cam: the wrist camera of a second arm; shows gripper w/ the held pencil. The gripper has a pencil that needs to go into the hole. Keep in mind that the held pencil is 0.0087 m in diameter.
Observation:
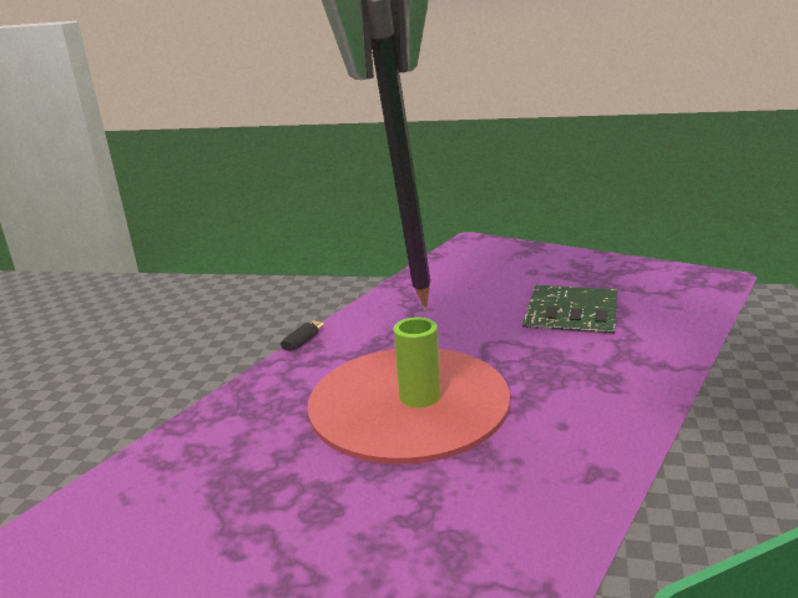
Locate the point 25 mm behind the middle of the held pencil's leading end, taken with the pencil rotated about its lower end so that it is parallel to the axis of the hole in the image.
(422, 260)

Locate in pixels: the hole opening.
(415, 326)

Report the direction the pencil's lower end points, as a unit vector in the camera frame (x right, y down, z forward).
[0.14, 0.76, 0.64]

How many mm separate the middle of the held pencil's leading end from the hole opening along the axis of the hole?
7.5 mm

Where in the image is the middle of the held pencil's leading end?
(426, 311)

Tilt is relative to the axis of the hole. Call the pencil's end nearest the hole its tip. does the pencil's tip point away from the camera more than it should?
yes

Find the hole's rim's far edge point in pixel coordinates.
(414, 319)

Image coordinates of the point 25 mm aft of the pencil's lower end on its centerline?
(419, 268)

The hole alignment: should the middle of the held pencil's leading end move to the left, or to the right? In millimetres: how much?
5.4 mm left

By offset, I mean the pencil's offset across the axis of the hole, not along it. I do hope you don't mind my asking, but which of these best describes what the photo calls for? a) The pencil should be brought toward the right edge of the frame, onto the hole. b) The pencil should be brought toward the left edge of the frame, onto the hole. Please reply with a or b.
b

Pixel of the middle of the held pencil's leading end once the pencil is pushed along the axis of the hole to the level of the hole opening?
(426, 325)
